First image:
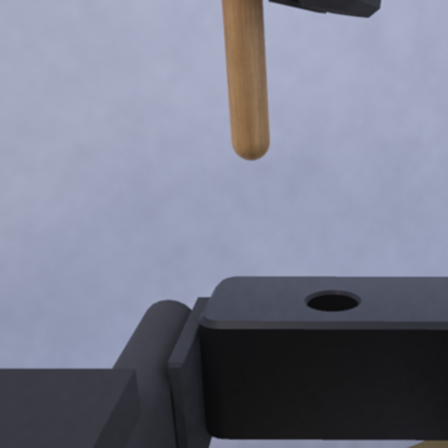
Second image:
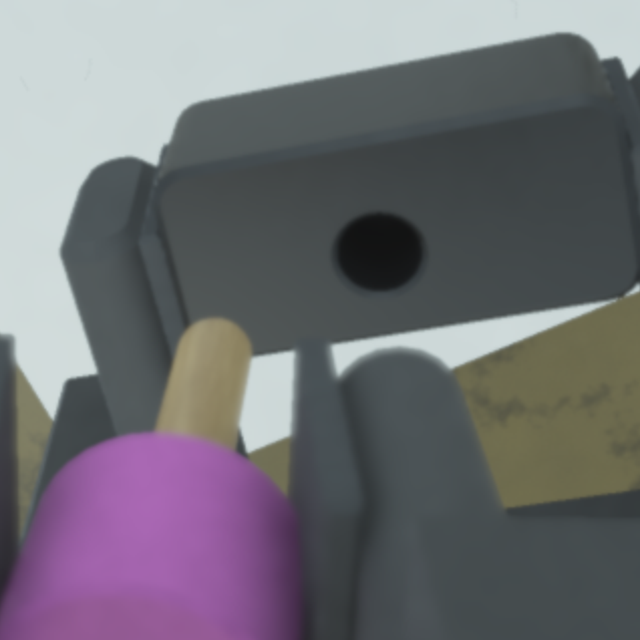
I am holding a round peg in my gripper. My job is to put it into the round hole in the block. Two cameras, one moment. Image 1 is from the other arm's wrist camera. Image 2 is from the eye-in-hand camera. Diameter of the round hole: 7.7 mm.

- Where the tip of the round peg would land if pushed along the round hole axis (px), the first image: (257, 289)
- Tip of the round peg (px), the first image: (251, 160)

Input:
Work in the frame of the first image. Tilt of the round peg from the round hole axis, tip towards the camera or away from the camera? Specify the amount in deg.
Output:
0°

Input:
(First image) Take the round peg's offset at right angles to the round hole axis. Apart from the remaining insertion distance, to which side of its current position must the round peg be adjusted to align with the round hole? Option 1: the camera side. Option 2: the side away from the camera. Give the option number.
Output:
1

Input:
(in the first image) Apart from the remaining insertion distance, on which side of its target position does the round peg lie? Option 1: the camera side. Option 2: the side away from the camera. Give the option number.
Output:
2

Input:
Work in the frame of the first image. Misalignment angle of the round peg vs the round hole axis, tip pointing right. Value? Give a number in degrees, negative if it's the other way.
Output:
1

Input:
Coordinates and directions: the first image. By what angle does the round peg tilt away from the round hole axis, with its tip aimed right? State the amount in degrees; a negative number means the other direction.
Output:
1
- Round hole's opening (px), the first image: (332, 300)
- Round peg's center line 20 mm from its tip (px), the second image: (187, 473)
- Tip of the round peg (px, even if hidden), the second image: (218, 338)
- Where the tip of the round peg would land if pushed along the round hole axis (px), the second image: (238, 233)
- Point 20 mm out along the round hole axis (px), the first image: (332, 169)
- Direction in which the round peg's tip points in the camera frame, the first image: [0.02, 0.96, 0.29]
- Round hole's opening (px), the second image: (379, 256)
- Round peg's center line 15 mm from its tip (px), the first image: (245, 55)

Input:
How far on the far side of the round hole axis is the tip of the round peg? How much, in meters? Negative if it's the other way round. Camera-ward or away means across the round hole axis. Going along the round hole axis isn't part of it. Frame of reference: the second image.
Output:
-0.001

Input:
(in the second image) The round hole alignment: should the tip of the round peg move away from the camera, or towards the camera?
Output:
Away
